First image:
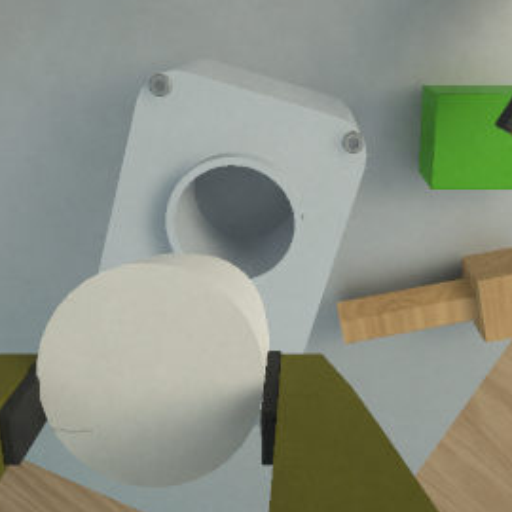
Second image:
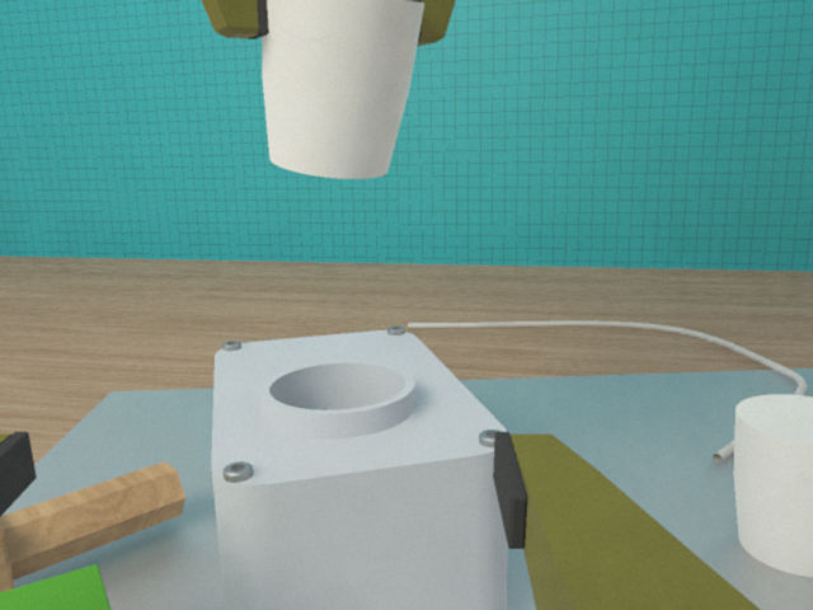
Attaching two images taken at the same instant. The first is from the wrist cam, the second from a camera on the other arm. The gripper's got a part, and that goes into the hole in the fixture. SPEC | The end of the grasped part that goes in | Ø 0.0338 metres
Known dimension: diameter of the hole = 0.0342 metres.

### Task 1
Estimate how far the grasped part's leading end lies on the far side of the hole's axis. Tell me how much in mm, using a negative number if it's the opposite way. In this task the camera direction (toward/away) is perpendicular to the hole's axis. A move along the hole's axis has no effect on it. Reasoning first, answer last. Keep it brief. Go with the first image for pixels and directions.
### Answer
The first image: leading end at x=198, y=321, hole at x=234, y=224
The second image: leading end at x=329, y=163, hole at x=338, y=384
Let g be the gap along the axis, d the offset away from the first image's camera, and s the offset to the right in the first image
s ≈ -1.1 mm
In the first image it looks 21.6 mm out along the axis: 0.31 g + 0.95 d + 0.01 s = 21.6
In the second image it looks 52.9 mm out along the axis: 0.94 g + 0.34 d - 0.03 s = 52.9
Solving: g = 54.4 mm, d = 5.0 mm
=> +5.0

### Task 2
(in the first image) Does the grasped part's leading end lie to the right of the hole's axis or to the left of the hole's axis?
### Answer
Left

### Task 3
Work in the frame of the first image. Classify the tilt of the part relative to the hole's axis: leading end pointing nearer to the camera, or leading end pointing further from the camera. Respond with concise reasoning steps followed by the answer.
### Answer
Leading end at x=198, y=321
30 mm back along its center line: x=162, y=361
If it were straight, that would be at x=172, y=397
The difference has a component of 29.3 px nearer to the camera
At about 5.24 px/mm, that's 29.3 / 5.24 = 5.6 mm
Its tail end leans asin(5.6 / 30) = 11° that way, so its leading end points further from the camera
=> Further
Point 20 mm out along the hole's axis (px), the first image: x=227, y=247
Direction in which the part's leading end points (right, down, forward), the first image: [0.05, -0.09, 0.99]
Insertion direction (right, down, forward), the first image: [0.00, -0.30, 0.95]
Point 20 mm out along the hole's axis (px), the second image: x=334, y=307
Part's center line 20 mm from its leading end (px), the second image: x=336, y=77
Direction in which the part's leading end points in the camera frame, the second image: [-0.13, 0.91, 0.39]
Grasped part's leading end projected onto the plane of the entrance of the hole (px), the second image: x=340, y=378
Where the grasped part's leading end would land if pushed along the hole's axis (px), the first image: x=225, y=238
